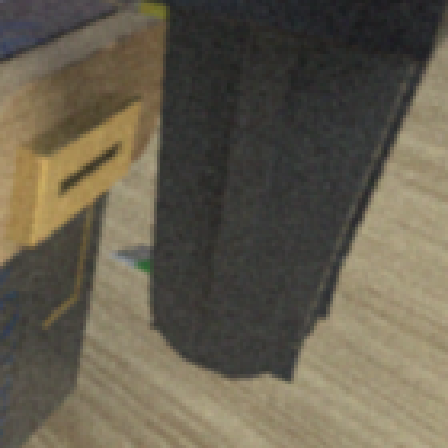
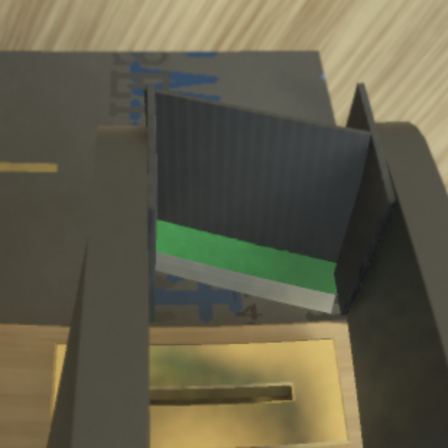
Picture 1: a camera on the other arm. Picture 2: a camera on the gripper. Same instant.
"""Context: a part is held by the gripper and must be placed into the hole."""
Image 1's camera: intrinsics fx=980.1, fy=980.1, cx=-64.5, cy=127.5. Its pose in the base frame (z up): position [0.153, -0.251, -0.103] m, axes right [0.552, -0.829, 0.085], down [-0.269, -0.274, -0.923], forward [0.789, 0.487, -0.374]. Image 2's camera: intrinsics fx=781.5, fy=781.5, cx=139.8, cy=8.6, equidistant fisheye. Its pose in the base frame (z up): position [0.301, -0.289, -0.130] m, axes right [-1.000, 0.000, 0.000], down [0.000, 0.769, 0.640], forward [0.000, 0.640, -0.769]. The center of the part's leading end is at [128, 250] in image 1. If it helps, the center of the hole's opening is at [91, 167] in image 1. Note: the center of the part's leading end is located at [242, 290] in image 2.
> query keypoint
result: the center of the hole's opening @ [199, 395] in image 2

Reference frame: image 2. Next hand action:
Tilt the part's tail end 3.9° right and 4.3° toward the camera, pivoting on its leading end. Roll it 20.9° counterclockwise, as seen from its tail end. Move the part 2.7 mm left and 10.5 mm toward the camera. Then push it straight in.
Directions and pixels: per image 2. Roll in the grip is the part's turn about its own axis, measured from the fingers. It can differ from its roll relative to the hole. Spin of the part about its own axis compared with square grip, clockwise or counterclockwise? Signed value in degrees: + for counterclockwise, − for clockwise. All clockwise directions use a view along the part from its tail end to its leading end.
-21.0
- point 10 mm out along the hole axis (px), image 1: [147, 185]
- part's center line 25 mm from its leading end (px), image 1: [282, 315]
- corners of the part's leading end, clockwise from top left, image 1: [111, 251], [144, 244], [143, 248], [109, 256]
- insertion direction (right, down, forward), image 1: [-0.83, -0.27, 0.49]
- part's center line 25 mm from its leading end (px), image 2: [252, 145]
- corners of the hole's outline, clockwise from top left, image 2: [104, 388], [291, 384], [293, 399], [103, 403]
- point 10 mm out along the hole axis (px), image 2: [204, 363]
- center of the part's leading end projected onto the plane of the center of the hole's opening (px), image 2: [233, 328]
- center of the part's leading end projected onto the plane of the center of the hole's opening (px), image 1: [70, 229]
